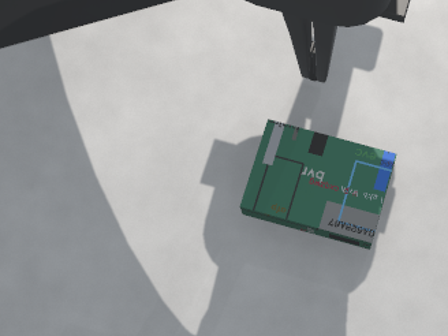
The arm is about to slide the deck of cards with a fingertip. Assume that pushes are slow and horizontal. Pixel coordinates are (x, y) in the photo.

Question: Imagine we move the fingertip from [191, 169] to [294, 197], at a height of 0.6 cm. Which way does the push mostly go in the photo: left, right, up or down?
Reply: right

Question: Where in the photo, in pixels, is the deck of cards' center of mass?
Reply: [319, 184]

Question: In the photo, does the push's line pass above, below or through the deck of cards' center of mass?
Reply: Below it

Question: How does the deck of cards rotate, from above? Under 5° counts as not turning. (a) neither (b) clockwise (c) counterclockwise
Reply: c
